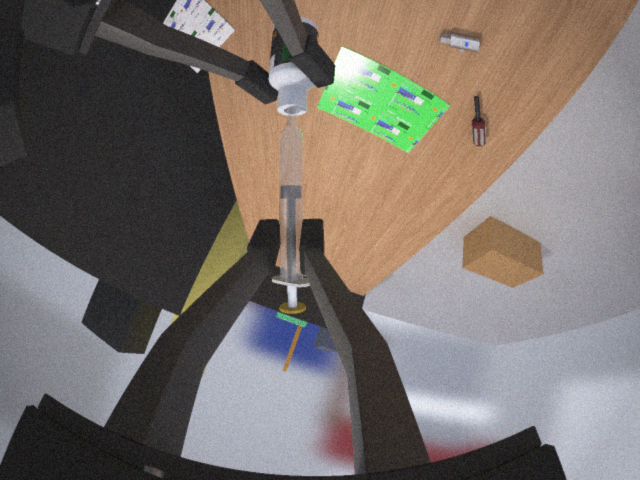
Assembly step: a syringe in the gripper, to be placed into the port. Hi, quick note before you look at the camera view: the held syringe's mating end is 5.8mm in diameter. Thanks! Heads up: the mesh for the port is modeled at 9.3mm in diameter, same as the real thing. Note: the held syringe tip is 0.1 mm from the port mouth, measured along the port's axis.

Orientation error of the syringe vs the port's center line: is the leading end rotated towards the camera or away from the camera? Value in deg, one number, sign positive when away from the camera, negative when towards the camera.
0
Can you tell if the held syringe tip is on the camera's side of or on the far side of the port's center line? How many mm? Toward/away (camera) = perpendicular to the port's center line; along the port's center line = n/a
5 mm to the camera's side
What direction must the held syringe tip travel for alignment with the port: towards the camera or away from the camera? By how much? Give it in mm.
5 mm away
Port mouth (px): (292, 110)
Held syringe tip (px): (292, 107)
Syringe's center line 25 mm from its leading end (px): (291, 151)
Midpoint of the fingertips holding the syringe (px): (291, 232)
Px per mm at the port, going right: 1.8
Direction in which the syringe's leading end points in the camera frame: [0.00, -1.00, -0.10]
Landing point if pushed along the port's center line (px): (292, 107)
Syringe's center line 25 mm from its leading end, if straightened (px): (291, 151)
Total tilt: 0°
